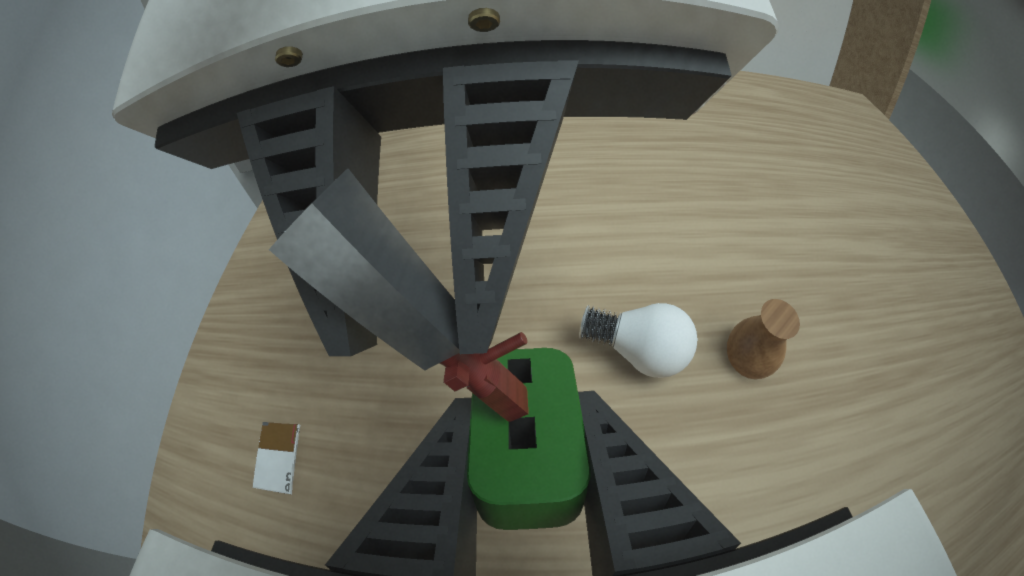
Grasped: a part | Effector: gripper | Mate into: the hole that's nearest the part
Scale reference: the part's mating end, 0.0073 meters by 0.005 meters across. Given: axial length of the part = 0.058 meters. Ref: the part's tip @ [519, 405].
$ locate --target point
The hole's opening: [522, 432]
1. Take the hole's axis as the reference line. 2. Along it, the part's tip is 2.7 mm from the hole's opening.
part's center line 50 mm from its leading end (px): [342, 241]
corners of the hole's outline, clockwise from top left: [508, 418], [534, 416], [537, 448], [508, 449]
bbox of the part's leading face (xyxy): [510, 390, 528, 421]
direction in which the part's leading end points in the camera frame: [0.57, 0.66, 0.48]
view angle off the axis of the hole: 33°
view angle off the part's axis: 48°
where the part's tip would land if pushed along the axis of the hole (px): [520, 412]
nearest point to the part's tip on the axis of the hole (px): [521, 425]
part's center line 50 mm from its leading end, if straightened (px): [503, 180]
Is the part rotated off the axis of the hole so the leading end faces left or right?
right
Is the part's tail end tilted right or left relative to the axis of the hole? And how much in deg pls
left, 32°
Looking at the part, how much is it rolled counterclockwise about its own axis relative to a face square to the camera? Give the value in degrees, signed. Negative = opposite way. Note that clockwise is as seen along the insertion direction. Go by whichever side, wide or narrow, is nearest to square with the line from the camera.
-36
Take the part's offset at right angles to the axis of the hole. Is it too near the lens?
No
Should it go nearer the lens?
Yes
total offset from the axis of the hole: 5.4 mm
